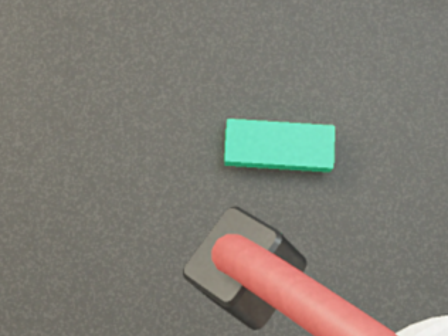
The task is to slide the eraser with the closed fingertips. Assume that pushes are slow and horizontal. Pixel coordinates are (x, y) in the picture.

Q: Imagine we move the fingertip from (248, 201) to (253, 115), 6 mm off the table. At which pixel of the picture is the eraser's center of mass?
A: (279, 145)

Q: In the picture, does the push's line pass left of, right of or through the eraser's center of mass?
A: Left of it

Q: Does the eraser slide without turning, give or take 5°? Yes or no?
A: No
